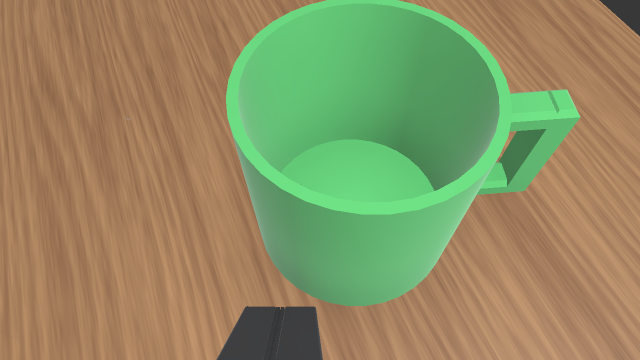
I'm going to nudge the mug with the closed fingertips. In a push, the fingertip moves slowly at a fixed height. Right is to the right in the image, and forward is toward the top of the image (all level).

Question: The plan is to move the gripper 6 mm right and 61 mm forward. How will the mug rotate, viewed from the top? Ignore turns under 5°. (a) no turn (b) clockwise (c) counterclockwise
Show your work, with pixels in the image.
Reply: The push goes from (280, 327) to (308, 130).
In the image, it goes mostly up.
The center of mass is at (372, 172). Projected to the push's height, it's at (381, 117).
The push's line passes left of the center of mass.
Pushing up, left of the center of mass, turns it clockwise.
Answer: b
